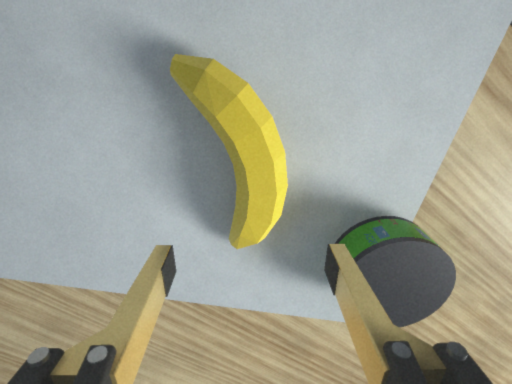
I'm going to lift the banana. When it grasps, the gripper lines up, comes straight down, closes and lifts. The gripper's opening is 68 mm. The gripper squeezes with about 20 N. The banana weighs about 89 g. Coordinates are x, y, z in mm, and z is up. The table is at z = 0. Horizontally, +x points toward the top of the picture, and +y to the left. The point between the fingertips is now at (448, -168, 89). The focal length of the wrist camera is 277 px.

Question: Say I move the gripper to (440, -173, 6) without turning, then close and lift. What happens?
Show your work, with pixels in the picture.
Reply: Open fingertips: (211, 195) and (303, 195)
Their height above the table: 6 mm
Way in: clear.
The fingers overlap it by 24 mm from their tips.
Width at the pads: 36 mm
Once gripped, the pads press on it about 10° from head-on.
Weight: about 89 g
Center of mass: (246, 160), 32 mm horizontally from the middle of where it's gripped
The pads can hold that.
Answer: It's held firmly, and lifts cleanly.

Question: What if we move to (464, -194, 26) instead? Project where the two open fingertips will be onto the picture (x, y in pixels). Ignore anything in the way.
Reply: (237, 173) and (344, 173)

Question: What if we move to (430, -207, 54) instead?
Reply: (259, 244) and (373, 243)

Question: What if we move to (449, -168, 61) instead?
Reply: (187, 222) and (313, 222)

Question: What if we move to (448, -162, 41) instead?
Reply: (185, 208) and (297, 208)
